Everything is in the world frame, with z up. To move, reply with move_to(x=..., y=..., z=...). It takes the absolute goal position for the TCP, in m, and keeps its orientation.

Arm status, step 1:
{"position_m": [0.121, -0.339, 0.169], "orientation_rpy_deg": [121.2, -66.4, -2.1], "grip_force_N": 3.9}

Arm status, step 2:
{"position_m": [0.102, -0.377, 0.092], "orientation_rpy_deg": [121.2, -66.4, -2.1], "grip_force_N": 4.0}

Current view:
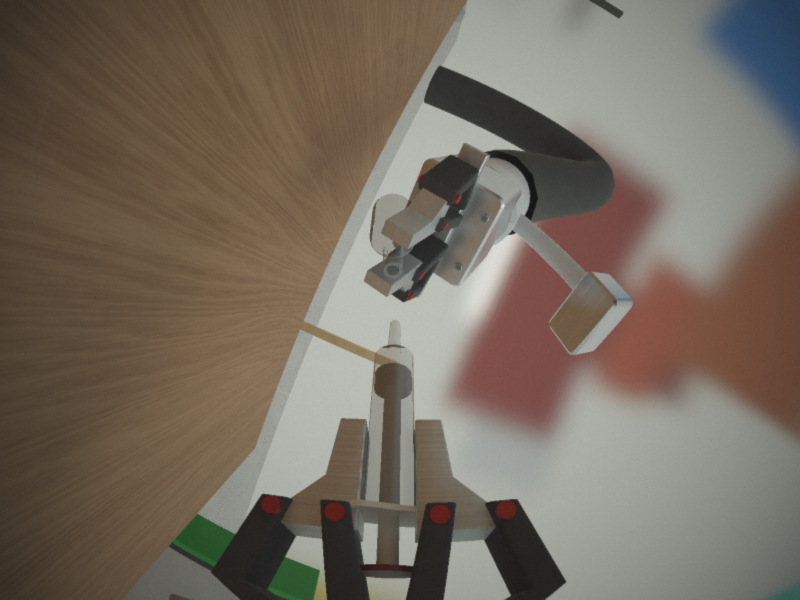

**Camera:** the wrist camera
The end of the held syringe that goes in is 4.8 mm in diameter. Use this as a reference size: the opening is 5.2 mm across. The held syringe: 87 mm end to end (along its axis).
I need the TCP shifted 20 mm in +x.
move_to(x=0.122, y=-0.377, z=0.092)

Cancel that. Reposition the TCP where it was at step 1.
move_to(x=0.121, y=-0.339, z=0.169)
